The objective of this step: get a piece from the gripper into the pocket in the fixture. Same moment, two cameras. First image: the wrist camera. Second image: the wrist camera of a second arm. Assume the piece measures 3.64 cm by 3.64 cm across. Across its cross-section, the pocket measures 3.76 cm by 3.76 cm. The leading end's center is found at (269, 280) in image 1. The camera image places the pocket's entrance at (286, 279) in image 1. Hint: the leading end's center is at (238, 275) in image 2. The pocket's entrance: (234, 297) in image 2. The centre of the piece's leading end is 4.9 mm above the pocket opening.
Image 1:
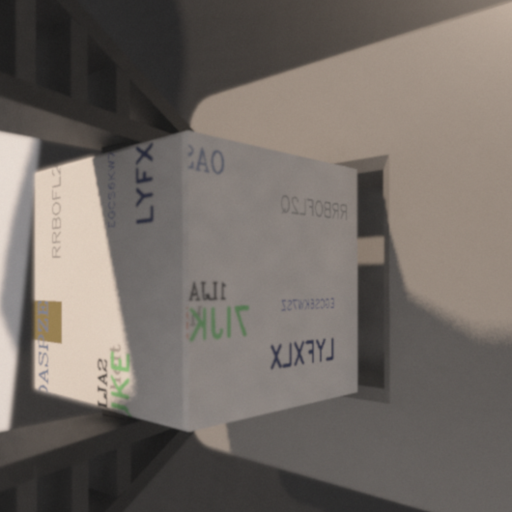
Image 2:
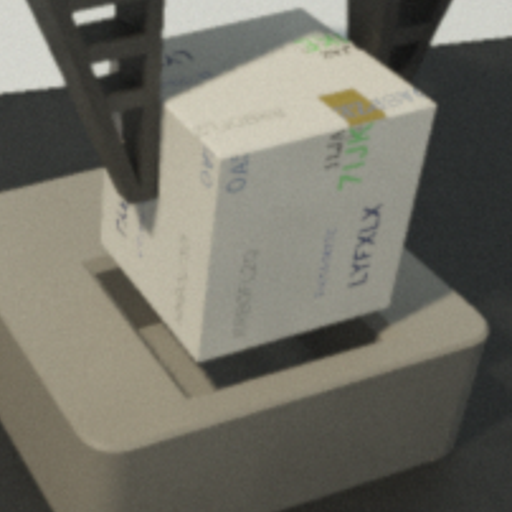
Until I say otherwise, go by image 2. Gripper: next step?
It's lined up and straight, so guide it straight in.
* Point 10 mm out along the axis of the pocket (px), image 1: (252, 279)
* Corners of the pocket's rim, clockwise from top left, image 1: (214, 193), (377, 167), (378, 390), (214, 366)
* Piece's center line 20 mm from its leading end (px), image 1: (194, 281)
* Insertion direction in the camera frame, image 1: [0.75, 0.00, 0.66]
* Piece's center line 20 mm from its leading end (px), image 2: (251, 179)
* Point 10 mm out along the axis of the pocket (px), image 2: (239, 252)
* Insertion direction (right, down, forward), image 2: [0.05, 0.76, 0.64]
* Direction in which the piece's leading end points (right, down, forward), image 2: [0.05, 0.76, 0.65]
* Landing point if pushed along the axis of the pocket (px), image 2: (235, 297)
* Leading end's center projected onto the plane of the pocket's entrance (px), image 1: (285, 280)
